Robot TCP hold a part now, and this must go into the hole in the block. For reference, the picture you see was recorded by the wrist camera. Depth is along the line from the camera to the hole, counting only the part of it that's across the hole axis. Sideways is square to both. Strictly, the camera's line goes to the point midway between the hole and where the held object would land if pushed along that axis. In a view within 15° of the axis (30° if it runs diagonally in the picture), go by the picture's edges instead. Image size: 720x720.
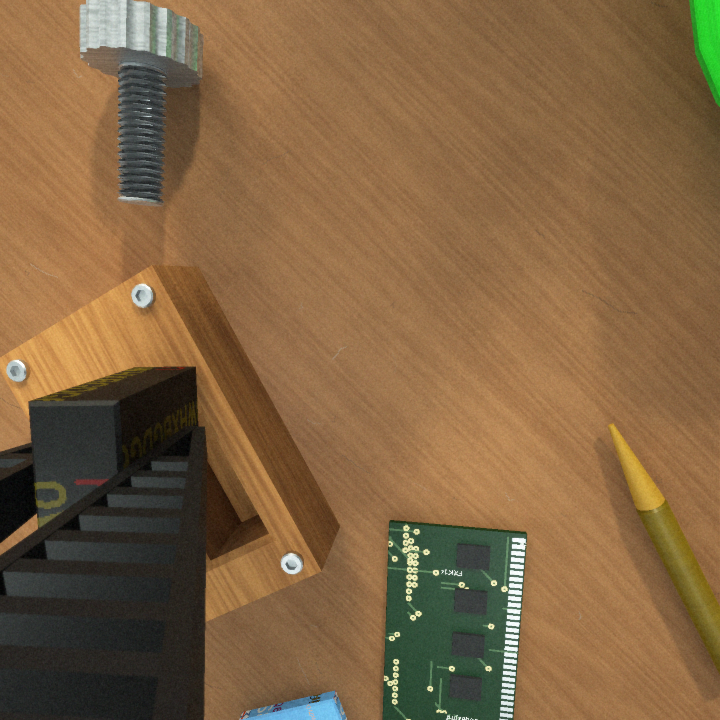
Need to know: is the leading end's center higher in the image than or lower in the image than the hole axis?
Higher

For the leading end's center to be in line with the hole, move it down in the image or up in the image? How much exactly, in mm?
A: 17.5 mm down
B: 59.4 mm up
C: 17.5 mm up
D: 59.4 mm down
A

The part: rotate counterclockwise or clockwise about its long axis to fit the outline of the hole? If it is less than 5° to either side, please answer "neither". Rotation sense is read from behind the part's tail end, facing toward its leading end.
Counterclockwise

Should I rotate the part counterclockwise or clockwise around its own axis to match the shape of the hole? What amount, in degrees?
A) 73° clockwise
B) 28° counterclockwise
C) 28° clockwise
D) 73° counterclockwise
B

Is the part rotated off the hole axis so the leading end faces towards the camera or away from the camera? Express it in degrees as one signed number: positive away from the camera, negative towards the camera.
9

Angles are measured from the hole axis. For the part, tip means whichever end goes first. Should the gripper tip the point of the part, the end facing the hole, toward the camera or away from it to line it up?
Toward the camera
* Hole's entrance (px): [203, 490]
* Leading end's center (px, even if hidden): [169, 430]
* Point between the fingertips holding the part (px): [148, 439]
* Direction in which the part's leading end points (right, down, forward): [-0.02, -0.11, 0.99]
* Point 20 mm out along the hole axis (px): [164, 525]
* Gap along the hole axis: 1.9 mm
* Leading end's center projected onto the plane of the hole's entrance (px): [173, 428]
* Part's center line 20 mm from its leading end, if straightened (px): [124, 455]
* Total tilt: 10°
